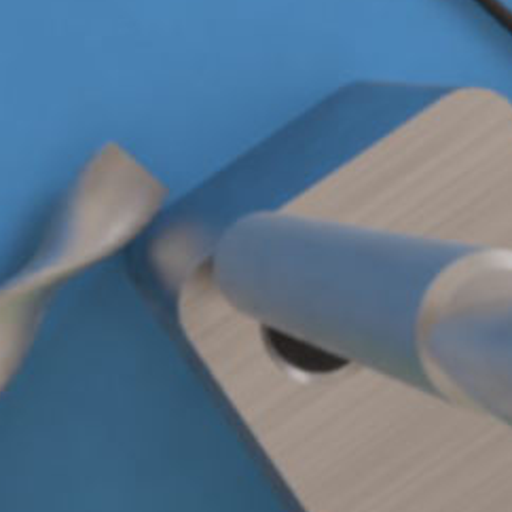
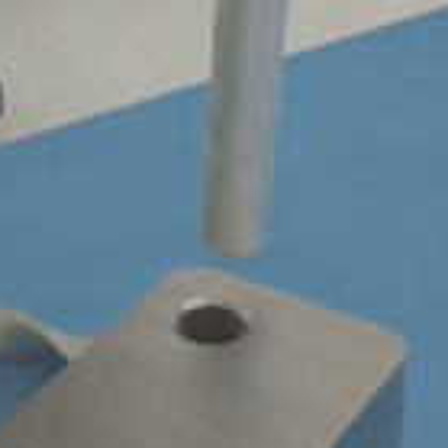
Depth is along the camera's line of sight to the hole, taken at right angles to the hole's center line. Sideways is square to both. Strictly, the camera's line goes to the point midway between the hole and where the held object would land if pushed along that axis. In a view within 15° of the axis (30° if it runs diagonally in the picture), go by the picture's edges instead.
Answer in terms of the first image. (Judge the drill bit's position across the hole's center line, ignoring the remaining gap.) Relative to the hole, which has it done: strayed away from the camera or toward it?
toward
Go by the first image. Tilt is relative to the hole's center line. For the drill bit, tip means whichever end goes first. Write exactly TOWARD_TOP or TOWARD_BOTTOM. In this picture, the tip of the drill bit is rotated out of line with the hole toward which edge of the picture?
TOWARD_BOTTOM
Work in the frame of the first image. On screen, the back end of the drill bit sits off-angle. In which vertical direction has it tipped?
Up
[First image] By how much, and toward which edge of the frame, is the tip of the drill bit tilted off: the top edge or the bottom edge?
4.5° toward the bottom edge
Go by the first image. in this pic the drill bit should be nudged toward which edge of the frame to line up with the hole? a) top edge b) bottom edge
b
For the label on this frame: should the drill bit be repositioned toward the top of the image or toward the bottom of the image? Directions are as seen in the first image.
Bottom
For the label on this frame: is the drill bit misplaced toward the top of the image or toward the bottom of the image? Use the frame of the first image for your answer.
Top
